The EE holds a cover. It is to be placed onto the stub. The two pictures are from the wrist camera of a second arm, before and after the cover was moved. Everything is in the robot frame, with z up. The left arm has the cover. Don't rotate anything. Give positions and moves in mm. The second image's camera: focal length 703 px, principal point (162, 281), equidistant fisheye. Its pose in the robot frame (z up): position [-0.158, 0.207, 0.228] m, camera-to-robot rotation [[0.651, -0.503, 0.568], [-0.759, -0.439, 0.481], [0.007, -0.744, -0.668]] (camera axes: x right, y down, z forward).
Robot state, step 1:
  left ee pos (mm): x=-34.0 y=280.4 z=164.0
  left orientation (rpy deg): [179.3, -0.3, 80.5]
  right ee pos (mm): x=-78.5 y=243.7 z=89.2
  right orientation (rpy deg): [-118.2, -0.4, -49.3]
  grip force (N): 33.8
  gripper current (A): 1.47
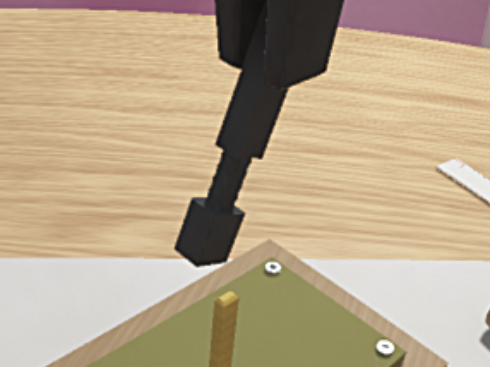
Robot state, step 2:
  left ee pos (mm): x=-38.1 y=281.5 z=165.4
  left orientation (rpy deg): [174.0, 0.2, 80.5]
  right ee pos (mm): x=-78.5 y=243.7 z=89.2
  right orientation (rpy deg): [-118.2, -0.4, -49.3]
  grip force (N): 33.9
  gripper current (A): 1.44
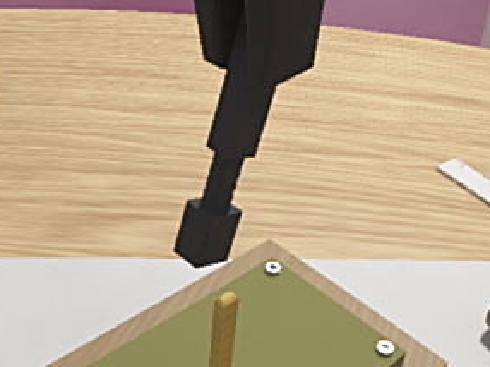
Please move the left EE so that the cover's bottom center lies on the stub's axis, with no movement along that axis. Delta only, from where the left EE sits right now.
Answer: x=-3.1 y=-10.9 z=0.0
